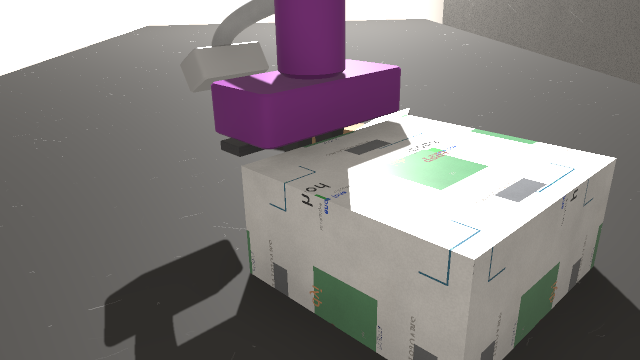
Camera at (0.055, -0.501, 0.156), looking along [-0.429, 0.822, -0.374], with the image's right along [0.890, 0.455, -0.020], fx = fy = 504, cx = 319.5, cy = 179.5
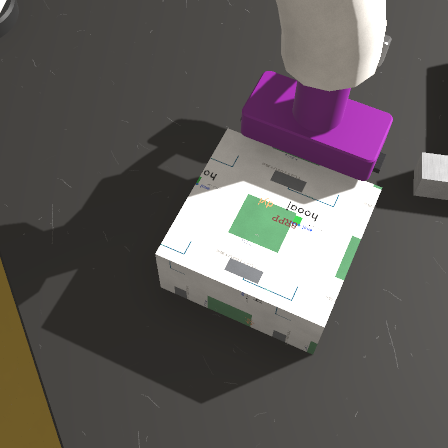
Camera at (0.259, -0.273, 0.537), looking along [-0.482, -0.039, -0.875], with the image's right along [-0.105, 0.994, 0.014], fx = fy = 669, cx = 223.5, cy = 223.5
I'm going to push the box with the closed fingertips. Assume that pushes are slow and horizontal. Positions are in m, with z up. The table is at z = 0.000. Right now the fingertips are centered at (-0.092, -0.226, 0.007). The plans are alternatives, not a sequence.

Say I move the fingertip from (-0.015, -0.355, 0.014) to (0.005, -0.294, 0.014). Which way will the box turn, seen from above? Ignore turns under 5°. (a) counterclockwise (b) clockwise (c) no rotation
a

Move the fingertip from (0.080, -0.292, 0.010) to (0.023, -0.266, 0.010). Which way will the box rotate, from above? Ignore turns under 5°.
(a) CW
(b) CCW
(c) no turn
c

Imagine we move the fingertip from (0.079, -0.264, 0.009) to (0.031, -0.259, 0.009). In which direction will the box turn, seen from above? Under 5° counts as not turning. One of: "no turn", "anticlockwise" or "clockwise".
no turn

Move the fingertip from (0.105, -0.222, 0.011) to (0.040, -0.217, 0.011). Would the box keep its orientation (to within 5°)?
No.

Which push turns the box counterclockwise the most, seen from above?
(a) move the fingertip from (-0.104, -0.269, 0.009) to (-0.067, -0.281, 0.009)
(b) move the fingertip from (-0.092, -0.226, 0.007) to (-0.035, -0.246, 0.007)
(a)

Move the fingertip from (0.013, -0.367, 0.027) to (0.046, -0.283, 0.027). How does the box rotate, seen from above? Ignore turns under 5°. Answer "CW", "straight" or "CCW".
CCW

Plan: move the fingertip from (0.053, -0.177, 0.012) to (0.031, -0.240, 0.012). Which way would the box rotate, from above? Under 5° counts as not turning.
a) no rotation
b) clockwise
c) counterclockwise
b

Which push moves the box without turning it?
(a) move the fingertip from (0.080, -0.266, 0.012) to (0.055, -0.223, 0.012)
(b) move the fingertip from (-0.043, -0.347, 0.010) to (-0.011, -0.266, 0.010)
(b)
